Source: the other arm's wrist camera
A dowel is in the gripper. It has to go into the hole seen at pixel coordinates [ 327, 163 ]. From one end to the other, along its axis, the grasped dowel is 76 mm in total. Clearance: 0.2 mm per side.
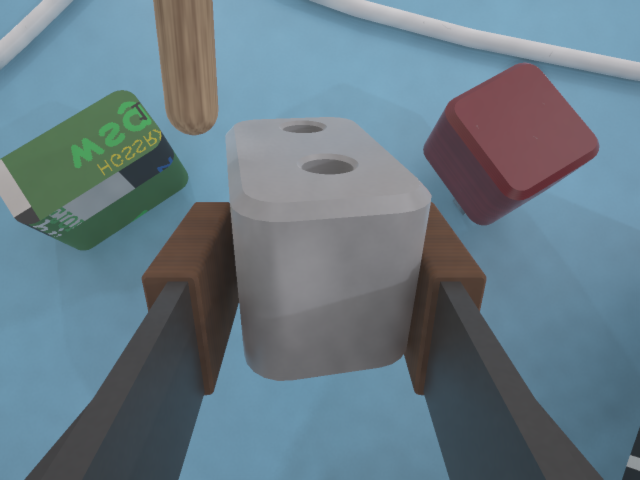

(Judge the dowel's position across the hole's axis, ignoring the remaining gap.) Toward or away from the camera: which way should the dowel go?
Toward the camera
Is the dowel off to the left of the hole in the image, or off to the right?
It's off to the left.
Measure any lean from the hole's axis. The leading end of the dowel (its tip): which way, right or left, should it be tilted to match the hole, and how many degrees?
Right, 2.4°
